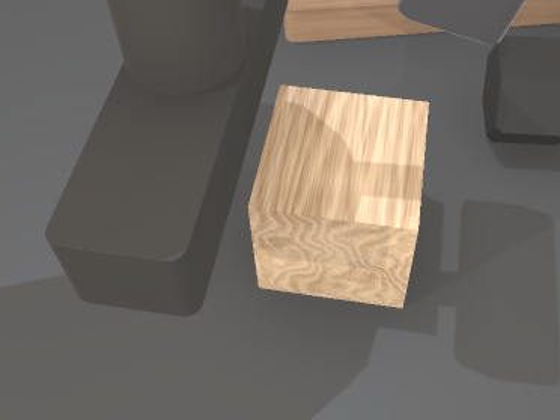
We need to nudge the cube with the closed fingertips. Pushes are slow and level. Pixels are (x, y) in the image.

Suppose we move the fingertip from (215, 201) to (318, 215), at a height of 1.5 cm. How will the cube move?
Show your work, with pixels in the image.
In the image, it goes mostly right.
The center of mass is at (341, 197). Projected to the push's height, it's at (340, 217).
The push's line passes through the center of mass.
Pushing right, through the center of mass, slides it with almost no turn.
Answer: It slides along with almost no turn.
